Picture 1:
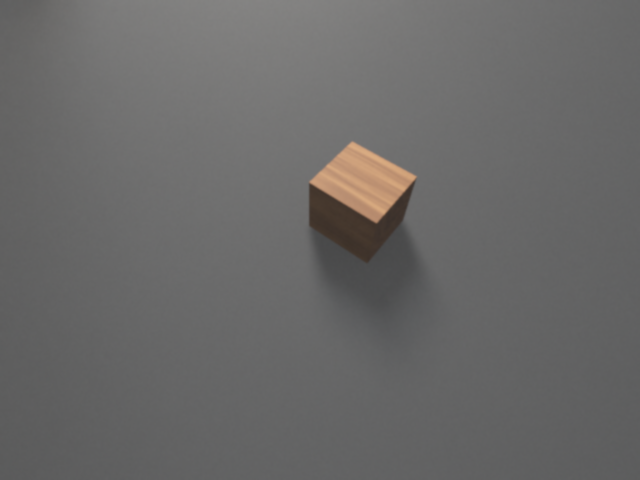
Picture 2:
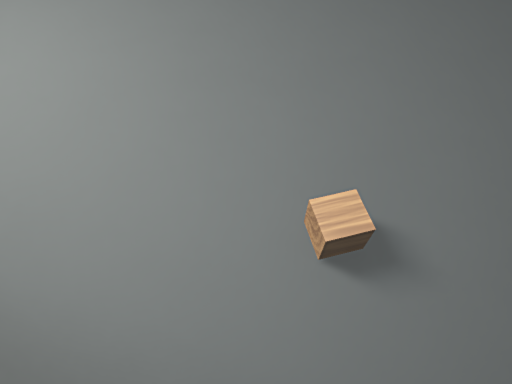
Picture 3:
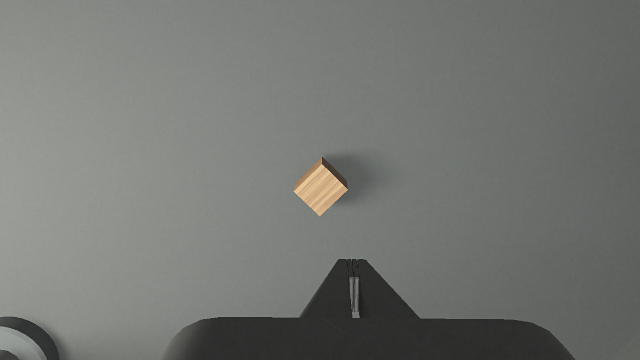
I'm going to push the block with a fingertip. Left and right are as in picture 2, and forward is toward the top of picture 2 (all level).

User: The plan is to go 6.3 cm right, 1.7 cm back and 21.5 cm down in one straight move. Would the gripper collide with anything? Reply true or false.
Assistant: false
